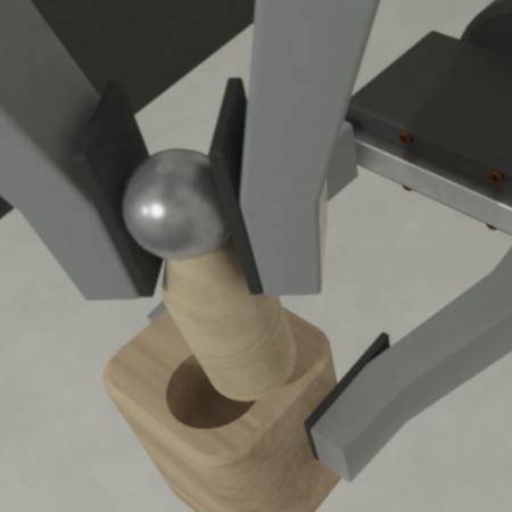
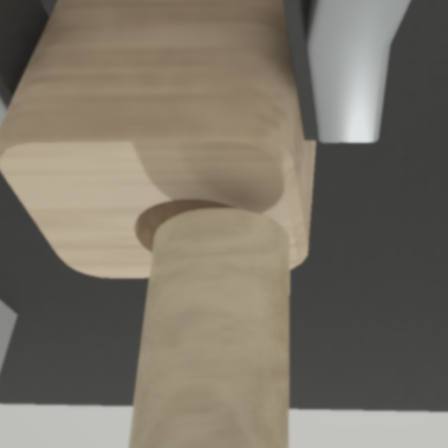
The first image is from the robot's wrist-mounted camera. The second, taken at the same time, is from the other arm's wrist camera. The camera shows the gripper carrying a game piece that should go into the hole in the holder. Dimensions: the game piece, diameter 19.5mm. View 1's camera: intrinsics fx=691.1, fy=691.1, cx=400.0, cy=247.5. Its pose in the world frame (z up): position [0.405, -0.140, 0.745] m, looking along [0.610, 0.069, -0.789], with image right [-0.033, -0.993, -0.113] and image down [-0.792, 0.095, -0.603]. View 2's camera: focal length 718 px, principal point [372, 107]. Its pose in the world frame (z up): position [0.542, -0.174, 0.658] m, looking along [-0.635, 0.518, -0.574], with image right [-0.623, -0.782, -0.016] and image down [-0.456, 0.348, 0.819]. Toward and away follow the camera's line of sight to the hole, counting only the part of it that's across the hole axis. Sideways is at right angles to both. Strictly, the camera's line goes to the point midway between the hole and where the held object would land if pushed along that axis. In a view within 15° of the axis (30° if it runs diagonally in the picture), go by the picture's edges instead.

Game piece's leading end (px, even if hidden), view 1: [252, 360]
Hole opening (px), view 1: [214, 385]
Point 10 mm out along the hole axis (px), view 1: [203, 360]
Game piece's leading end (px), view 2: [223, 238]
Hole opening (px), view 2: [202, 236]
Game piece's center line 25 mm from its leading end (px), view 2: [212, 417]
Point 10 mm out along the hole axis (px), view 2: [191, 294]
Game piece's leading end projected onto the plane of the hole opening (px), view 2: [227, 209]
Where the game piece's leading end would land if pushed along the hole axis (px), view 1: [256, 372]
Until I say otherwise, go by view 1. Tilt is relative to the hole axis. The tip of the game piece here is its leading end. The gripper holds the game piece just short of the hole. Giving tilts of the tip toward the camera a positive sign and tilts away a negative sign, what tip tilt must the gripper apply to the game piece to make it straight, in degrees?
+6°
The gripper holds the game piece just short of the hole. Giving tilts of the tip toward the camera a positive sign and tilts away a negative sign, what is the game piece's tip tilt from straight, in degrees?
-6°
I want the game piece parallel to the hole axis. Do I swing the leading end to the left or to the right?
Left
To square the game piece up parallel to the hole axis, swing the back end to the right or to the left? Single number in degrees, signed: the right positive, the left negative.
+3
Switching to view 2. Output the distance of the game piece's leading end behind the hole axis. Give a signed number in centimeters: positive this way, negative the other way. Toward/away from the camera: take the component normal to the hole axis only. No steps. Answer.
-0.9
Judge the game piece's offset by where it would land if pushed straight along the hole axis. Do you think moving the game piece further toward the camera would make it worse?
Yes
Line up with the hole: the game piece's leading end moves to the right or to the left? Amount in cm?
Left, 0.3 cm
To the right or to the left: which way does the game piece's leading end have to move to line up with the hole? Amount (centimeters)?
Left, 0.3 cm
